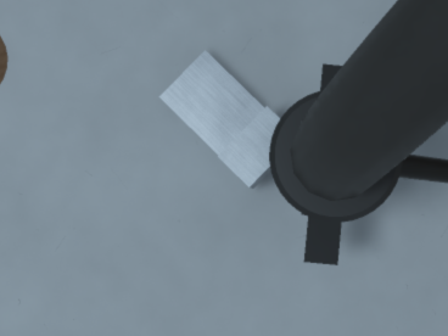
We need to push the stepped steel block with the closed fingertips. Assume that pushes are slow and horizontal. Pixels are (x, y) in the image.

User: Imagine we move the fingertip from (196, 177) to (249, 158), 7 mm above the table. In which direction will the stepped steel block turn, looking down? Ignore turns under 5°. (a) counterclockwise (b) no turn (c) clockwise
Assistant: a
